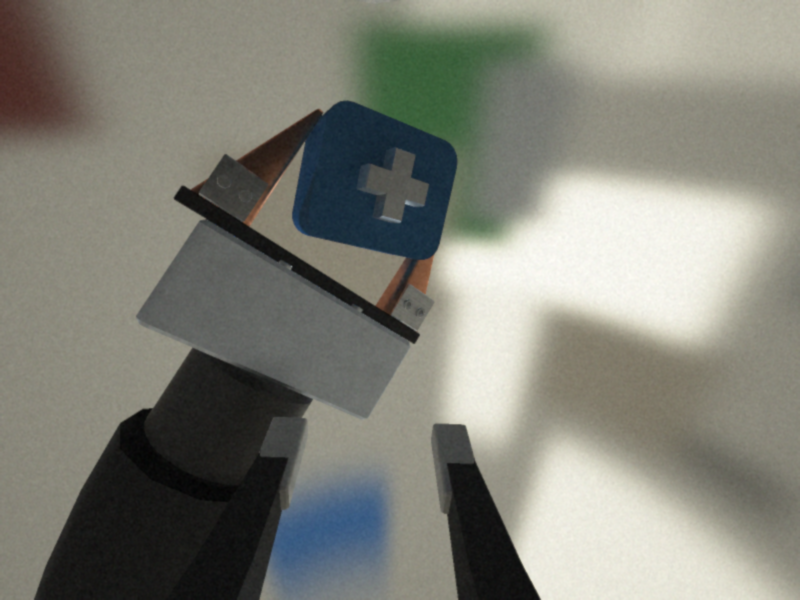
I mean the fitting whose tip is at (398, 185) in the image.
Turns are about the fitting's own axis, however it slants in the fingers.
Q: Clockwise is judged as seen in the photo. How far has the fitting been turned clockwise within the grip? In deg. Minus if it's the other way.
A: -21
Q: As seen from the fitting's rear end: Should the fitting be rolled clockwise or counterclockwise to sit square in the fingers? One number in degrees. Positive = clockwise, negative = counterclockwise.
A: -21
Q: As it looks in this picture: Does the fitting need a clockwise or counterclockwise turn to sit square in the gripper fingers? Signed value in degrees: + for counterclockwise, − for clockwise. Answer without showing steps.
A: -21
